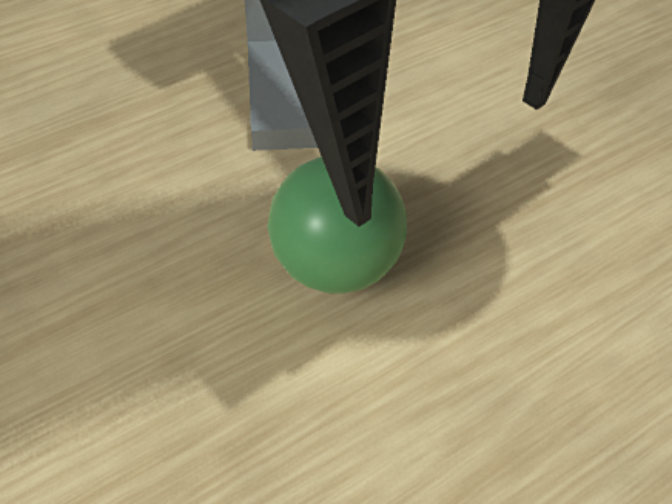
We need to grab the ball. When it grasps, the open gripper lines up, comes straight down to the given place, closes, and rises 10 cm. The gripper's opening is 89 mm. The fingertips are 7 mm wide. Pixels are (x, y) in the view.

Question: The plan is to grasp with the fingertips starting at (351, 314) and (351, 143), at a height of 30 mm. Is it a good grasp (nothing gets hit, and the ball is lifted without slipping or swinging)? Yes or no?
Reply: Yes
